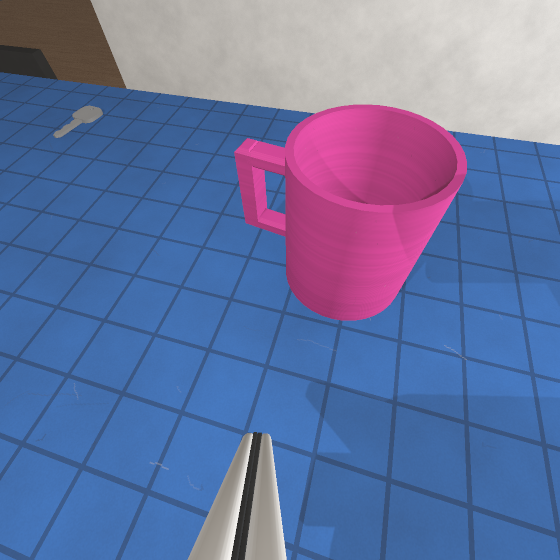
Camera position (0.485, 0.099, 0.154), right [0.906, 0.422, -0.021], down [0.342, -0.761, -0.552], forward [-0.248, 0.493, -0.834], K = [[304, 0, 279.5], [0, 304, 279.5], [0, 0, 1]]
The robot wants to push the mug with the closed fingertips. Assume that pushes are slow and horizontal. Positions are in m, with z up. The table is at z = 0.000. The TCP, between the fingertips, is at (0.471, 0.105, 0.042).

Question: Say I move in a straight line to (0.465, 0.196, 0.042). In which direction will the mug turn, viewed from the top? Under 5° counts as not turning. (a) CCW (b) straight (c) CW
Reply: b

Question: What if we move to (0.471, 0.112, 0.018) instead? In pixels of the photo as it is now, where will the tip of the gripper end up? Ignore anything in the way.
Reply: (269, 427)

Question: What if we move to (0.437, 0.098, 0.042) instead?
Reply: (160, 412)

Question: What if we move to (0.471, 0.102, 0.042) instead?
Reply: (253, 447)
